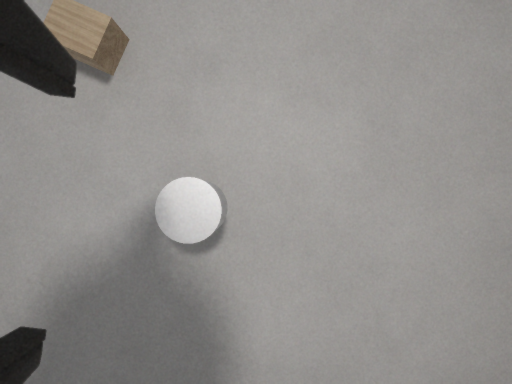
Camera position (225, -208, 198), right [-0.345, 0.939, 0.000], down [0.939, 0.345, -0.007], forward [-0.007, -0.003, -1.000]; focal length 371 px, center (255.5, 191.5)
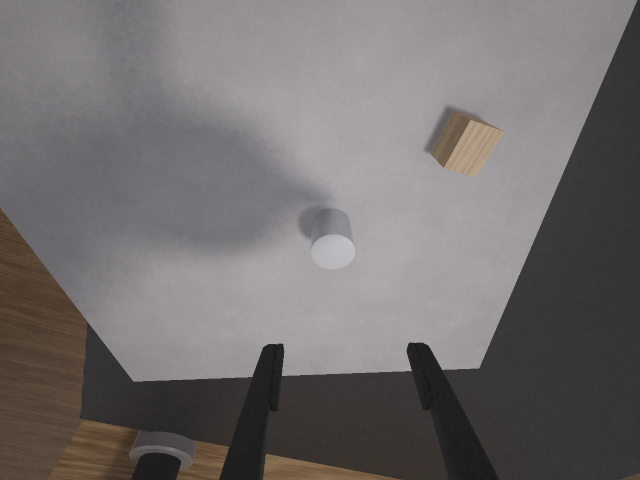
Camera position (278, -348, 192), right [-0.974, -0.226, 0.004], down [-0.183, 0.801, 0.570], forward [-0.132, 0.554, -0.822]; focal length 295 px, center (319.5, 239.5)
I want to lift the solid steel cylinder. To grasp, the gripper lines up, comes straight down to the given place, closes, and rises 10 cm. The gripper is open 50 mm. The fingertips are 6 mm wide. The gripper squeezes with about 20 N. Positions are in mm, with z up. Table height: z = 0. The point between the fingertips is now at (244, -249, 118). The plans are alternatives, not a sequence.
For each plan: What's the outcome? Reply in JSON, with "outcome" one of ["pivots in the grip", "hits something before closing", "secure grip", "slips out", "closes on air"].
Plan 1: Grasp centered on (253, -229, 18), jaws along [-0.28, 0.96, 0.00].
{"outcome": "slips out"}
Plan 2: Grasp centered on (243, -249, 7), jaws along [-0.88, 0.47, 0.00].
{"outcome": "slips out"}
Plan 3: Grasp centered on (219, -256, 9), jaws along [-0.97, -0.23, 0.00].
{"outcome": "hits something before closing"}
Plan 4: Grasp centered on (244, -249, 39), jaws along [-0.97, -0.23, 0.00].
{"outcome": "closes on air"}
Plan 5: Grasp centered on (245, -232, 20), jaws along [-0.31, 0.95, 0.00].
{"outcome": "secure grip"}
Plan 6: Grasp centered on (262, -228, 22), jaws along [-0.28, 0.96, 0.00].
{"outcome": "closes on air"}
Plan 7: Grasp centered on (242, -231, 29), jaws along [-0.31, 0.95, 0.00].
{"outcome": "secure grip"}
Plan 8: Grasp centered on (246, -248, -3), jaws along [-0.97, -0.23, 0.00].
{"outcome": "hits something before closing"}
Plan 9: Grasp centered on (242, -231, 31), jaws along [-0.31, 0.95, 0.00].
{"outcome": "secure grip"}
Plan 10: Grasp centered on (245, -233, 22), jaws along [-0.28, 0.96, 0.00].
{"outcome": "secure grip"}
